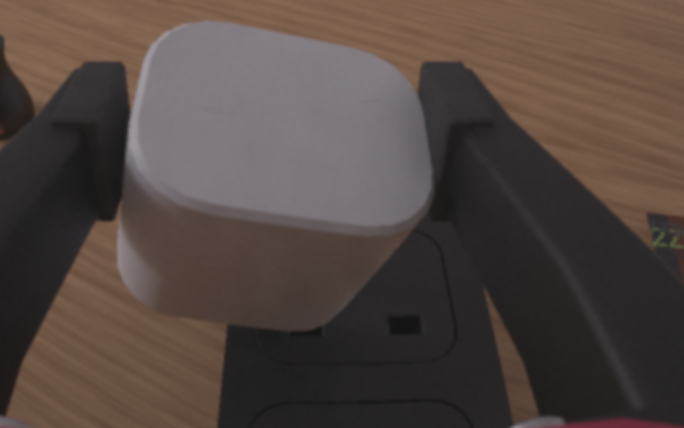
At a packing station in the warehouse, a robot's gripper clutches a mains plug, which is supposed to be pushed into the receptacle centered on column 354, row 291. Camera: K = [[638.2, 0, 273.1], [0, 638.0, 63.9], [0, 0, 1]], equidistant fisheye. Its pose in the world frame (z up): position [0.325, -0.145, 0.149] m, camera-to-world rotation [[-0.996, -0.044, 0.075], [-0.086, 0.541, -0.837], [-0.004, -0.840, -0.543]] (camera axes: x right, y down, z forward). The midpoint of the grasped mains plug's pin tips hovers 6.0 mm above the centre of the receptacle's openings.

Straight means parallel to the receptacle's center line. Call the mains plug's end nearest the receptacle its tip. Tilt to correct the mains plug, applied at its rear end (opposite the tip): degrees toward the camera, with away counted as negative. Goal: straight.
-13°
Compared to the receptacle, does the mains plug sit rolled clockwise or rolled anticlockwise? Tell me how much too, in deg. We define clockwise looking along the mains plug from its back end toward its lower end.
Anticlockwise, 2 degrees
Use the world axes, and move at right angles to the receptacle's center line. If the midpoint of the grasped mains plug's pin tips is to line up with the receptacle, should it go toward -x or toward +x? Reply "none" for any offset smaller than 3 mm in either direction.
-x
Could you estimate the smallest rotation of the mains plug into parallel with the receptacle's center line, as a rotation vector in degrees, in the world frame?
[12, 15, 0]
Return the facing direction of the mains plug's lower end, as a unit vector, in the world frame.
[0.26, -0.20, -0.94]
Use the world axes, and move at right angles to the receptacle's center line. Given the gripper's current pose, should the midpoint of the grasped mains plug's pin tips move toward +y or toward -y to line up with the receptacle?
-y
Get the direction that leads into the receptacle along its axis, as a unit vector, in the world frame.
[0.00, 0.00, -1.00]
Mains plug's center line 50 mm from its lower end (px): [277, 149]
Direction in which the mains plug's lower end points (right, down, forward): [-0.24, 0.67, 0.70]
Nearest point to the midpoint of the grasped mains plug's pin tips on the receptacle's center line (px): [356, 275]
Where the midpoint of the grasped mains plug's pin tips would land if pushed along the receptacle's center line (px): [223, 292]
